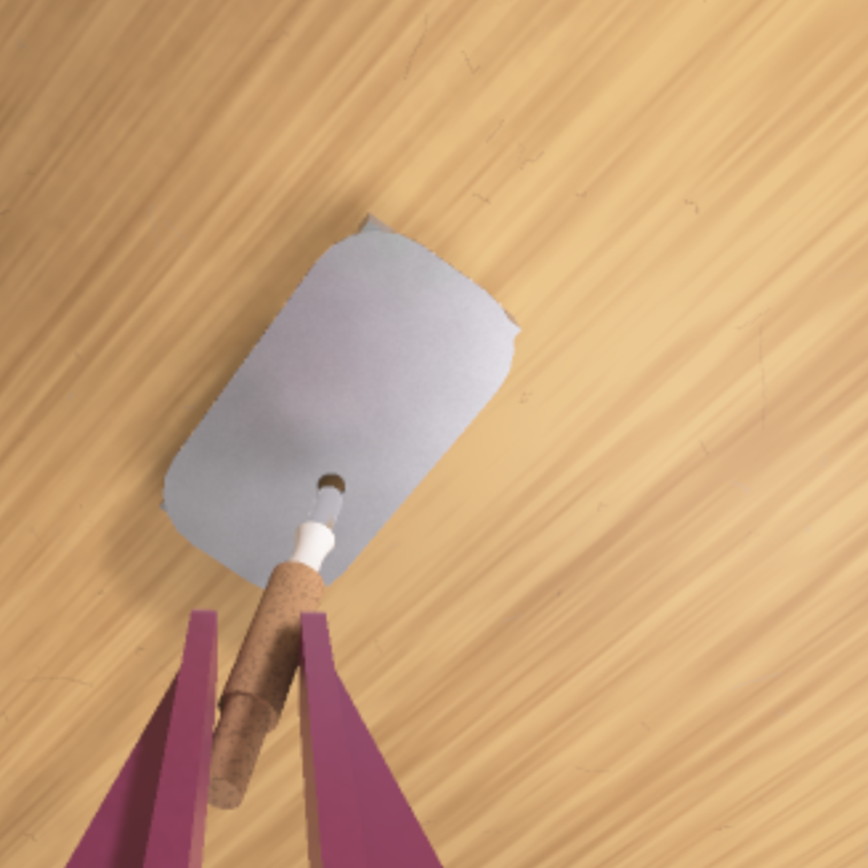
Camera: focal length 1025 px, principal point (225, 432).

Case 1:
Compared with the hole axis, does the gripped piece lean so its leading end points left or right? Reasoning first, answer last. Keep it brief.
Leading end at (330, 496)
50 mm back along its center line: (250, 707)
If it were straight, that would be at (322, 645)
The difference has a component of 70.6 px left
At about 7.07 px/mm, that's 70.6 / 7.07 = 10.0 mm
Its tail end leans asin(10.0 / 50) = 12° that way, so its leading end points right
=> right
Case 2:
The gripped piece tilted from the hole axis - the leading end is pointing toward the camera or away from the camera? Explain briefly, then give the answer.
Leading end at (330, 496)
50 mm back along its center line: (250, 707)
If it were straight, that would be at (322, 645)
The difference has a component of 78.8 px away from the camera
At about 5.99 px/mm, that's 78.8 / 5.99 = 13.2 mm
Its tail end leans asin(13.2 / 50) = 15° that way, so its leading end points toward the camera
=> toward
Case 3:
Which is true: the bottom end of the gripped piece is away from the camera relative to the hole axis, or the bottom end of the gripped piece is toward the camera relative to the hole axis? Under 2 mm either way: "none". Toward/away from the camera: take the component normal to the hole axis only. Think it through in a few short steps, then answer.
Leading end at (330, 496), hole at (331, 486)
Gap along the axis ≈ 11.7 mm
Pushed straight in, it lands at (331, 471)
Its miss has a component of 14.5 px toward the camera
Scale that way ≈ 4.74 px/mm
Offset = 14.5 / 4.74 = 3.1 mm
=> toward
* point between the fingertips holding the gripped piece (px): (257, 641)
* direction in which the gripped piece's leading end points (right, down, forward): [0.31, -0.57, 0.76]
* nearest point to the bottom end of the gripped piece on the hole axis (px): (329, 511)
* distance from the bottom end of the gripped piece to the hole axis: 3.1 mm
